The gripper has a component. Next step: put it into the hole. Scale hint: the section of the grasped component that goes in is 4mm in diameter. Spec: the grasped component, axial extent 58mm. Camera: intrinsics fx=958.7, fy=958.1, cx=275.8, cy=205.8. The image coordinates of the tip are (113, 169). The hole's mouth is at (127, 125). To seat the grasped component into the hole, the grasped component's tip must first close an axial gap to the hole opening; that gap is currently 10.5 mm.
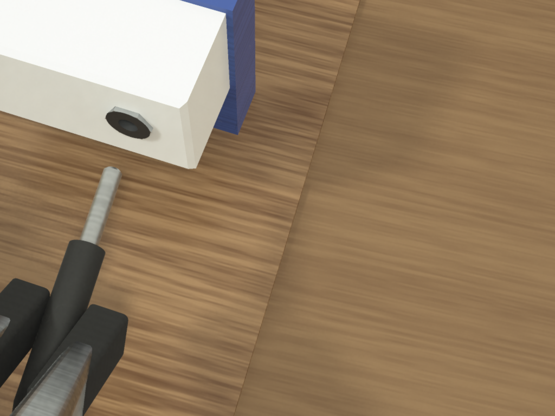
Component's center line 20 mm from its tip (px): (84, 257)
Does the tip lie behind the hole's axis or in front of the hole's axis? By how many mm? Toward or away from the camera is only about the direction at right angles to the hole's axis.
0.2 mm behind
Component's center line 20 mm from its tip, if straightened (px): (74, 254)
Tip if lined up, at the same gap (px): (108, 167)
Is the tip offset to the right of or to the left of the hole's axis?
Right
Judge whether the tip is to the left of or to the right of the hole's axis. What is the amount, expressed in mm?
1.2 mm right
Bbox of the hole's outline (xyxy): [118, 119, 137, 131]
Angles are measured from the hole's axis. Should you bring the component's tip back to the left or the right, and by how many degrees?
The right, 5.4°
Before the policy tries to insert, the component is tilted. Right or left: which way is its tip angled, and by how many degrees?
Left, 5.4 degrees
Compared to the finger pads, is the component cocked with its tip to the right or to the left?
Left
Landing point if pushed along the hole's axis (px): (132, 128)
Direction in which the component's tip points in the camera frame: [0.22, -0.88, 0.41]
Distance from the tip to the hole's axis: 1.2 mm
